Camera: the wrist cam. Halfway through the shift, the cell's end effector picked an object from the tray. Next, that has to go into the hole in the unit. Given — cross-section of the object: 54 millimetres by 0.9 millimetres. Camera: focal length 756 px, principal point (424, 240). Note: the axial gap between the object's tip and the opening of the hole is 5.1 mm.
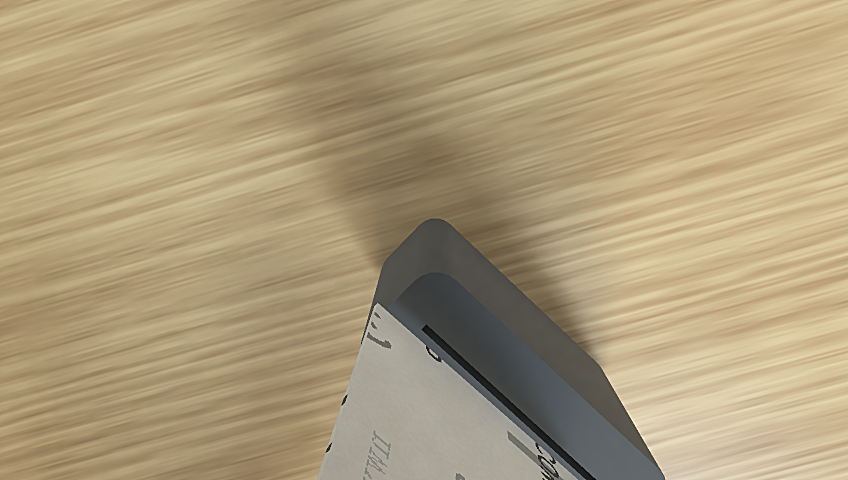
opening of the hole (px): (523, 417)
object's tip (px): (481, 397)
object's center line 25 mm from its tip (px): (485, 467)
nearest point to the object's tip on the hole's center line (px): (526, 429)
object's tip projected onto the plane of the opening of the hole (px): (479, 386)
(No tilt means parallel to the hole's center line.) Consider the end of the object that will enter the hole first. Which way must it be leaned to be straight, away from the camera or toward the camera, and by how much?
Away from the camera, 2°
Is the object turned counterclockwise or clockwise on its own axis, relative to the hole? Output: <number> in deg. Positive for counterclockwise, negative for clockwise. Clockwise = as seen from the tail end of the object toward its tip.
1
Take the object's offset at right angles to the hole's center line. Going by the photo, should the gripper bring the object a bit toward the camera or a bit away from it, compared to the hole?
A bit away from the camera, 8.3 mm.
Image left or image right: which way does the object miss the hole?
Image left
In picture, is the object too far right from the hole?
No
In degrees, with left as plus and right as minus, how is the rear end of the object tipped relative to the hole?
+2°
